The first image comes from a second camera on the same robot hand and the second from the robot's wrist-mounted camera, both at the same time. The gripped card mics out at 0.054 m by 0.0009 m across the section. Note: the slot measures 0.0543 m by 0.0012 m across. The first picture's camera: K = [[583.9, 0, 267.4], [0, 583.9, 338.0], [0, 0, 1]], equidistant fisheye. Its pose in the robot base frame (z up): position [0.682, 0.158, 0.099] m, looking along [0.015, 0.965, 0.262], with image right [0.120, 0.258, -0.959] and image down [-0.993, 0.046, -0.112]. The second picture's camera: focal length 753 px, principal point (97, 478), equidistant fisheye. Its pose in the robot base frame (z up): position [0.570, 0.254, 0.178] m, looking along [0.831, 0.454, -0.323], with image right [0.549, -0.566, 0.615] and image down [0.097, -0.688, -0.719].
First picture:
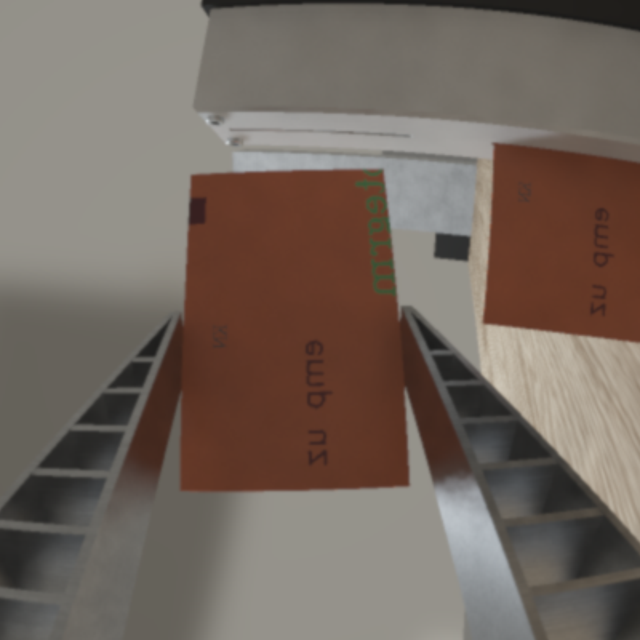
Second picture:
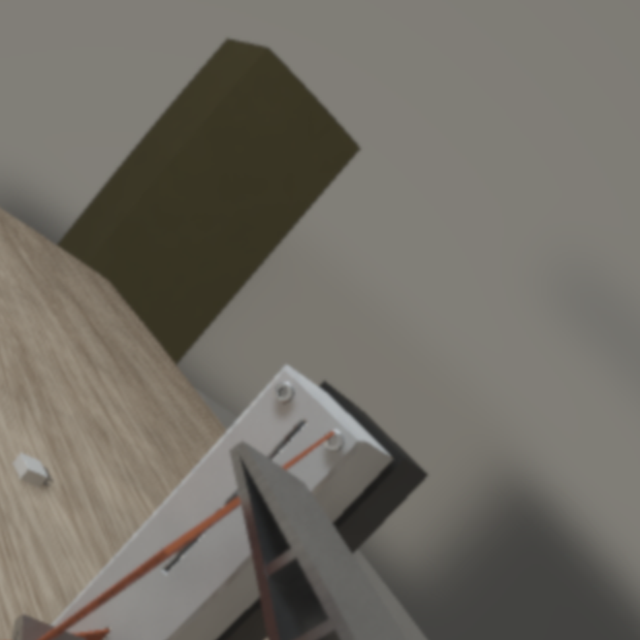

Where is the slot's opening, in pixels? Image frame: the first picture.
(318, 131)

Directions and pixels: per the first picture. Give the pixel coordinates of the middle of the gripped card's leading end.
(287, 170)

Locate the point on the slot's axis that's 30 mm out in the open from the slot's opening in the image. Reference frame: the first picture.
(307, 228)

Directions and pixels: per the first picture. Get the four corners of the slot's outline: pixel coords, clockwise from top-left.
(233, 129), (406, 135), (406, 136), (235, 130)

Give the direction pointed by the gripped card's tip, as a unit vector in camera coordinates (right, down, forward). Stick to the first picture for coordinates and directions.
[-0.01, -0.95, 0.30]

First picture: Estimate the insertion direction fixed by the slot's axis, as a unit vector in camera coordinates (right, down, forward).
[0.12, -0.99, 0.01]

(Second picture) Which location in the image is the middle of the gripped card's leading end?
(244, 499)

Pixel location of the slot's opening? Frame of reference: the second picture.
(232, 498)

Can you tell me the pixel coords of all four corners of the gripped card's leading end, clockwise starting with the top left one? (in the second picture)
(167, 554), (328, 433), (330, 437), (169, 557)

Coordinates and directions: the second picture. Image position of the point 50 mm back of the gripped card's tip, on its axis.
(147, 568)

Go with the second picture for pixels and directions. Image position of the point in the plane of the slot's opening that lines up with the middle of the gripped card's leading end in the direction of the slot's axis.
(267, 504)

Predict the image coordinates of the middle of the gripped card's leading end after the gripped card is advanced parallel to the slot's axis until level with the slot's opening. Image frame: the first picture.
(293, 120)

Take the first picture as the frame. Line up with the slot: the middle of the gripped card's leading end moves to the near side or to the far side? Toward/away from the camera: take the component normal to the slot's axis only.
Far side

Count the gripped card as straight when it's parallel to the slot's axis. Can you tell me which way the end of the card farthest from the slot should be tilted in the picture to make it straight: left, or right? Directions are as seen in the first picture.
Left

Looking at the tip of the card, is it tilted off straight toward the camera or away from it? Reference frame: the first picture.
Away

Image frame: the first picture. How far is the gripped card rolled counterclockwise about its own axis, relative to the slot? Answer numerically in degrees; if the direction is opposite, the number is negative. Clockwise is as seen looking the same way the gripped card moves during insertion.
-12

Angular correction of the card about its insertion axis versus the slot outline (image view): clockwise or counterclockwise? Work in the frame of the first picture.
counterclockwise

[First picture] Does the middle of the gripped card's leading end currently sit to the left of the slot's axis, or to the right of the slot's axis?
Left
